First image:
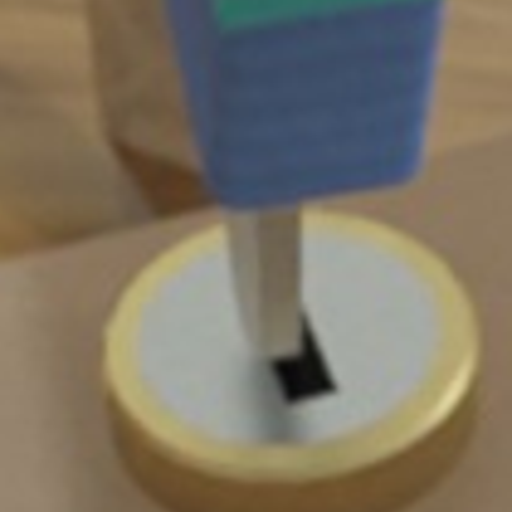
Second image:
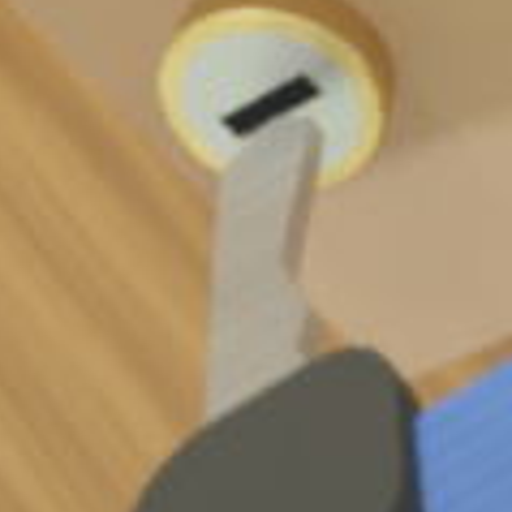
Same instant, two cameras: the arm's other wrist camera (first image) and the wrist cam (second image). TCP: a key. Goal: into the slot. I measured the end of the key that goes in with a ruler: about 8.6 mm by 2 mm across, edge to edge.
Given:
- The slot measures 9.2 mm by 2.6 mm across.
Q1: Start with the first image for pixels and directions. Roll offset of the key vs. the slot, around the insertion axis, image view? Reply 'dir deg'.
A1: cw 4
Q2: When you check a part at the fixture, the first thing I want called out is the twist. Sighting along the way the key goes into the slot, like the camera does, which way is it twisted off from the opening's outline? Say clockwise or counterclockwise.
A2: clockwise
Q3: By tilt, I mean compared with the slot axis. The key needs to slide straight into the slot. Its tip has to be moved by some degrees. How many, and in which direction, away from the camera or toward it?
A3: 17 degrees, toward the camera.
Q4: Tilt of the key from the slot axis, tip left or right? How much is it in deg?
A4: Left, 5°
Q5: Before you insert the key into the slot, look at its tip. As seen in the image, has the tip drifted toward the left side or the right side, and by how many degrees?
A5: The left side, 5 degrees
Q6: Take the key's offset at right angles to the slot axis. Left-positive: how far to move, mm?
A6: -1 mm
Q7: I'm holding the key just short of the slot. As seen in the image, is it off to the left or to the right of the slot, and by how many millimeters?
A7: To the left, 1 mm
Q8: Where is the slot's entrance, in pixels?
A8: [287, 335]
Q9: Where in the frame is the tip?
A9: [259, 311]
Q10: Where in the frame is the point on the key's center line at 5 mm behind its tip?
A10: [262, 257]
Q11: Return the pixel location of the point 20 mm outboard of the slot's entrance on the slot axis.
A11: [252, 5]
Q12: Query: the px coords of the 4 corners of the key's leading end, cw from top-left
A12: [233, 291], [274, 284], [285, 330], [243, 338]
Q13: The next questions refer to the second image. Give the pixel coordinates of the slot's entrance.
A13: [270, 106]
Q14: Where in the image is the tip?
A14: [273, 134]
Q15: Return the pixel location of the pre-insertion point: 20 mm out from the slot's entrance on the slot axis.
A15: [205, 298]
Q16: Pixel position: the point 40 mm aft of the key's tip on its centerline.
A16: [271, 492]
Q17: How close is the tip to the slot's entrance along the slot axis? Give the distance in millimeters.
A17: 2 mm
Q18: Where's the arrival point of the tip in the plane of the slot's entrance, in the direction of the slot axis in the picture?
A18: [278, 117]
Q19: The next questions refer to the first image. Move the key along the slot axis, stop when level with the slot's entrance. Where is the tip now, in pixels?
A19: [262, 340]
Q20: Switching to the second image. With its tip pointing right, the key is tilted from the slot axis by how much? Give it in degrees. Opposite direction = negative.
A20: -9
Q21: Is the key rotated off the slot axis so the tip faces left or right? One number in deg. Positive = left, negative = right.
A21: 9
